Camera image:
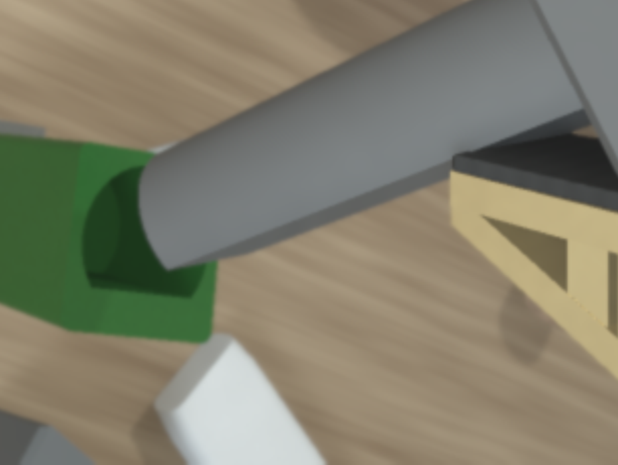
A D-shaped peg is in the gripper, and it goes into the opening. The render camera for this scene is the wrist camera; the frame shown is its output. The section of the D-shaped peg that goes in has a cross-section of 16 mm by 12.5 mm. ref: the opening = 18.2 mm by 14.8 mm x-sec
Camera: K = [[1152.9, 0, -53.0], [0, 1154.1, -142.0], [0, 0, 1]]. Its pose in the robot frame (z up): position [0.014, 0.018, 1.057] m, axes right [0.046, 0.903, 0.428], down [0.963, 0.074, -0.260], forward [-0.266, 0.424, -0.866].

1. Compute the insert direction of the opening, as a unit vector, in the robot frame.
[-0.10, 0.02, -1.00]
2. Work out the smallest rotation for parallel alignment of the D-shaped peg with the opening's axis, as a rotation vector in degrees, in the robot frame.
[12, 22, -1]
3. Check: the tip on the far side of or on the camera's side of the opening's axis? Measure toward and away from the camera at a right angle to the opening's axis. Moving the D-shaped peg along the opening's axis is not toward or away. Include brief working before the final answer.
Tip at [191, 220], opening at [146, 243]
Gap along the axis ≈ 12.9 mm
Pushed straight in, it lands at [126, 208]
Its miss has a component of 24.9 px towards the camera
Scale that way ≈ 7.06 px/mm
Offset = 24.9 / 7.06 = 3.5 mm
=> Camera's side
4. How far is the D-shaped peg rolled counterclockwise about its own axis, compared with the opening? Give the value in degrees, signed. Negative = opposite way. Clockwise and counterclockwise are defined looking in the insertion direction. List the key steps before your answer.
Across its tip, its midline runs from [174, 168] to [210, 275]
Matched to the opening, that would run from [182, 169] to [201, 275]
So it's rolled about 13° counterclockwise
=> 13
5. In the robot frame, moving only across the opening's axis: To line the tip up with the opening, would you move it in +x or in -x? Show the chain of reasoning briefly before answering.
Move down in the image ≈ 3.5 mm, along [0.97, -0.22, -0.10]
Move away from the camera ≈ 3.5 mm, along [0.22, 0.98, -0.01]
x: 3.5 × 0.97 + 3.5 × 0.22 = 4.2 mm
=> +x
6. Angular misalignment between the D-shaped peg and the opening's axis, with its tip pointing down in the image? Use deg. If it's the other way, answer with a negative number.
24
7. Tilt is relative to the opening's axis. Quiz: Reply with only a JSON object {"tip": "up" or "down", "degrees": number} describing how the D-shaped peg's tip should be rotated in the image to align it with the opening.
{"tip": "up", "degrees": 24}
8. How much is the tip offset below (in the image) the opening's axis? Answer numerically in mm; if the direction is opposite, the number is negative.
-3.5
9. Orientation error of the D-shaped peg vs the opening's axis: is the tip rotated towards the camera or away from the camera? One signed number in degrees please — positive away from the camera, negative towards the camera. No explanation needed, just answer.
-7
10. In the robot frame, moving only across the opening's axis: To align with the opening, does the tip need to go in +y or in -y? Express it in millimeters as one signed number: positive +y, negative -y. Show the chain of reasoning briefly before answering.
Move down in the image ≈ 3.5 mm, along [0.97, -0.22, -0.10]
Move away from the camera ≈ 3.5 mm, along [0.22, 0.98, -0.01]
y: 3.5 × -0.22 + 3.5 × 0.98 = 2.7 mm
=> 2.7
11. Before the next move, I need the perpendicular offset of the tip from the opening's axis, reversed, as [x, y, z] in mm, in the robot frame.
[4.2, 2.7, -0.4]
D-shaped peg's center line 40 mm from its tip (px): [512, 85]
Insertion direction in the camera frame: [-0.42, 0.17, 0.89]
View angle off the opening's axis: 35 degrees
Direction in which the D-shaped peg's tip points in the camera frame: [-0.55, 0.50, 0.66]
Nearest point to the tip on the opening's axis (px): [213, 258]
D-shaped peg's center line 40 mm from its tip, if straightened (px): [499, 278]
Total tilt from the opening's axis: 25 degrees
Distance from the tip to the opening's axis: 5.0 mm
